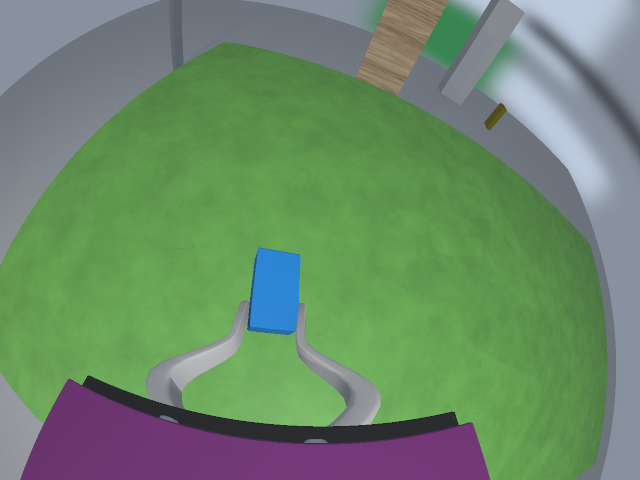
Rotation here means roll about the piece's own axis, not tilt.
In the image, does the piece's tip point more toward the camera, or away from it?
Away
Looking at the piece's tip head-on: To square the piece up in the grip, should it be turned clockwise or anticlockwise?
Clockwise
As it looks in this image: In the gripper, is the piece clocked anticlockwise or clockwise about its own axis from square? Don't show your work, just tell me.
Clockwise
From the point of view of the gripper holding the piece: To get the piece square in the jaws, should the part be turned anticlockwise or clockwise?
Anticlockwise
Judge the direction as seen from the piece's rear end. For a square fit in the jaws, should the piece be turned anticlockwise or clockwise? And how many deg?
19 deg anticlockwise
